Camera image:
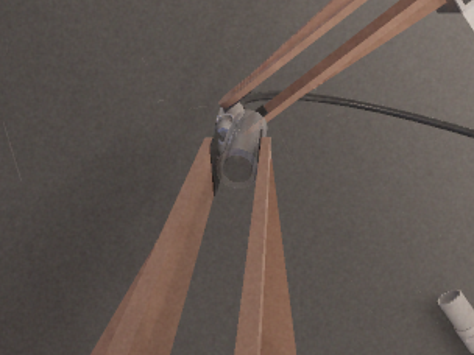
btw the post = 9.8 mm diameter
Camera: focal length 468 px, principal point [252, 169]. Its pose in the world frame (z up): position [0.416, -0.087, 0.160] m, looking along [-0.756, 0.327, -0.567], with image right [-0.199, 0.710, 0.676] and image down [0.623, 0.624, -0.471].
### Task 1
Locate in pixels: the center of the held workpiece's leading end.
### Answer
[249, 126]

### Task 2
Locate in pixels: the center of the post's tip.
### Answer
[223, 136]

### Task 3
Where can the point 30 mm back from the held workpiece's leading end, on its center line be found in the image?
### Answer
[240, 157]

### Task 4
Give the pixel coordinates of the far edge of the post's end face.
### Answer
[221, 144]

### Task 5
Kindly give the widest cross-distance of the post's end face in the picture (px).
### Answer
18 px

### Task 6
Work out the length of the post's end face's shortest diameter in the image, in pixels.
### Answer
17 px

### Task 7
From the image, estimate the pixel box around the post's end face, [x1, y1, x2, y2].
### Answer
[214, 127, 232, 144]

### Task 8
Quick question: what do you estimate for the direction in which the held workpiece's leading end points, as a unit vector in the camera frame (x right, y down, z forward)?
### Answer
[0.10, -0.44, 0.89]

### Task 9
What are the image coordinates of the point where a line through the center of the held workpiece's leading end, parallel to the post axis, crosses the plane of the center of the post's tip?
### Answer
[249, 126]

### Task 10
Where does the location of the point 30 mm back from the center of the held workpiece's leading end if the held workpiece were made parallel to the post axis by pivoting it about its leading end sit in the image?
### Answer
[242, 156]

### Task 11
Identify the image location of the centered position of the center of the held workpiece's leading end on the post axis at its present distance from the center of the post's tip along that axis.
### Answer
[223, 137]

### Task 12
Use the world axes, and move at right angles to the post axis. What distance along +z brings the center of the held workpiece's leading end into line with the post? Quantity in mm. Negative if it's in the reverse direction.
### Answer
-11

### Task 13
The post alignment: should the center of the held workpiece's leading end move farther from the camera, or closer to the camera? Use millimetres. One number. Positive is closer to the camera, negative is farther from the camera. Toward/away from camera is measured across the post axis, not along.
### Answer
-8

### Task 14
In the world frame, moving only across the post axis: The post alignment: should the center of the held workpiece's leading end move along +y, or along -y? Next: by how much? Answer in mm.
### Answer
-y, 4 mm

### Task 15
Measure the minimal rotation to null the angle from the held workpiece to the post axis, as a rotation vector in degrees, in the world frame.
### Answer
[0, -2, 1]

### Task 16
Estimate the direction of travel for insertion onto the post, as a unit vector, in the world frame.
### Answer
[-0.96, 0.07, -0.26]

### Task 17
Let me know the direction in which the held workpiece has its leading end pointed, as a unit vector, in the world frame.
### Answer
[-0.97, 0.08, -0.23]

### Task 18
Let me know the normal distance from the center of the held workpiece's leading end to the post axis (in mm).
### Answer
12 mm
